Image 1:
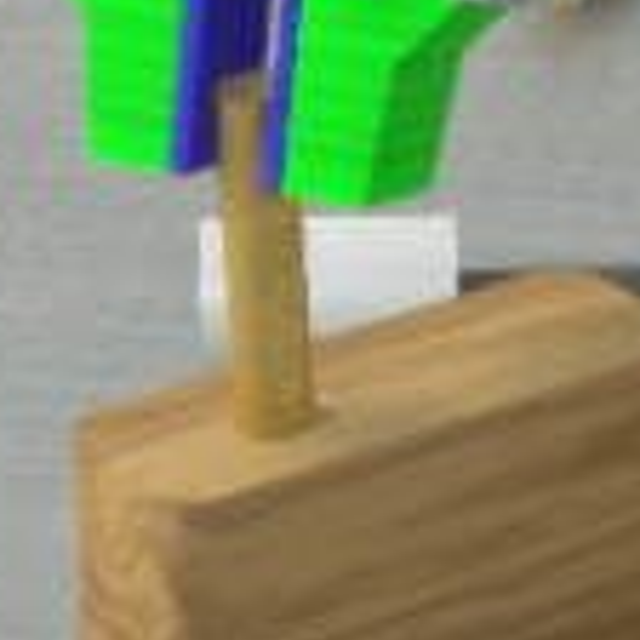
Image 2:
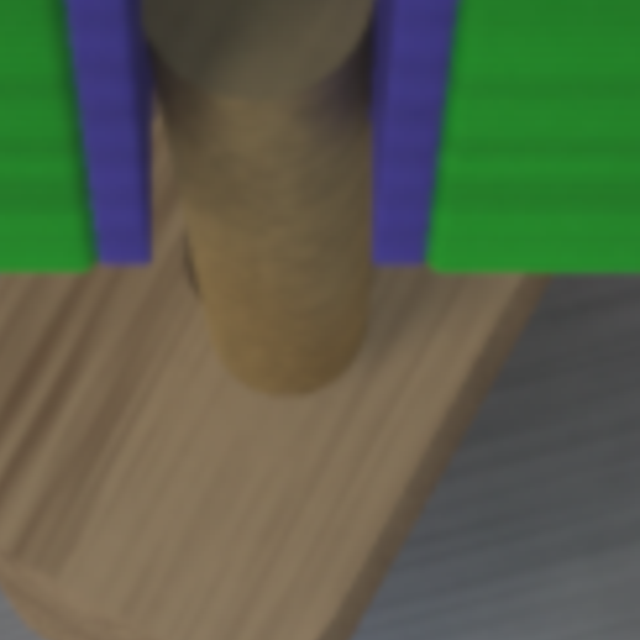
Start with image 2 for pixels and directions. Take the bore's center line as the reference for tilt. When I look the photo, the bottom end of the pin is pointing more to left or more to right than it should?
right
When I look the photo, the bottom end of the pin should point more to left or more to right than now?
left
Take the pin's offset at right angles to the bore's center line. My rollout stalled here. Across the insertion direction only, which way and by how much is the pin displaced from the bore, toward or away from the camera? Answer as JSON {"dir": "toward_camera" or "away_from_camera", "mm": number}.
{"dir": "toward_camera", "mm": 4}
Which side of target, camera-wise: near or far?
Near.
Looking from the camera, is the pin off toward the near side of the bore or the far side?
Near side
